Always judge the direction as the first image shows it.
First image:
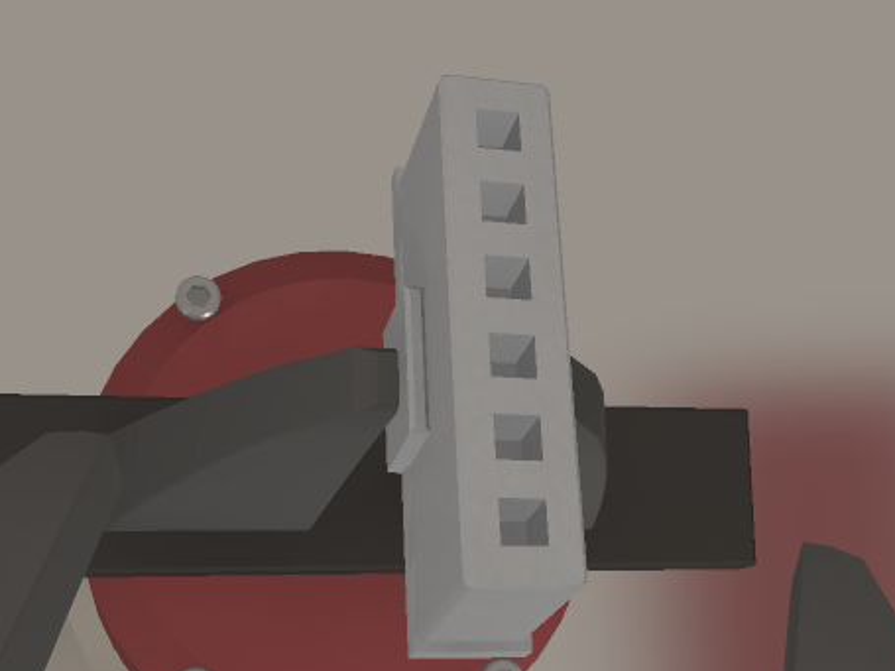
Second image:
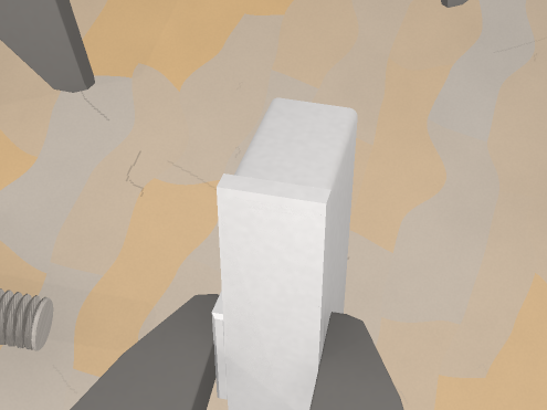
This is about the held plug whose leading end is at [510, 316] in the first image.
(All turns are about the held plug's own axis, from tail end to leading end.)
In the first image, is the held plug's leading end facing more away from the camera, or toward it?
Toward

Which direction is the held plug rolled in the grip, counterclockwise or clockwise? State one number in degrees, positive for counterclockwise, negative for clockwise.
-1

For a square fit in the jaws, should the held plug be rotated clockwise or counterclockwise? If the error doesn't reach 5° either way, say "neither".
neither
